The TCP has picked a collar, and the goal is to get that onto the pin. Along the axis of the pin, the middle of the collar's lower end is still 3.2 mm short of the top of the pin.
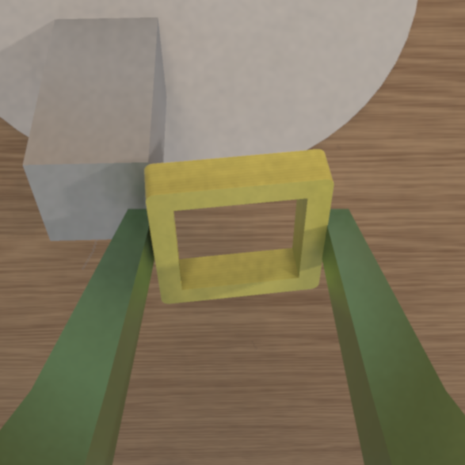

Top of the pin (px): (96, 204)
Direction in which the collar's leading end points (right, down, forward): [-0.12, -0.77, 0.63]
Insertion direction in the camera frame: [-0.03, -0.79, 0.61]
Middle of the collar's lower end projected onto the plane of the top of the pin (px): (235, 202)

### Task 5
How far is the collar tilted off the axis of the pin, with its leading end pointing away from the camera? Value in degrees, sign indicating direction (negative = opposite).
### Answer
3

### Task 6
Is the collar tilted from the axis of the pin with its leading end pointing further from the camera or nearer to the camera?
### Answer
Further

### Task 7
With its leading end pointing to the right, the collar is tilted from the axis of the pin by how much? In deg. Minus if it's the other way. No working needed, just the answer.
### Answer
-5
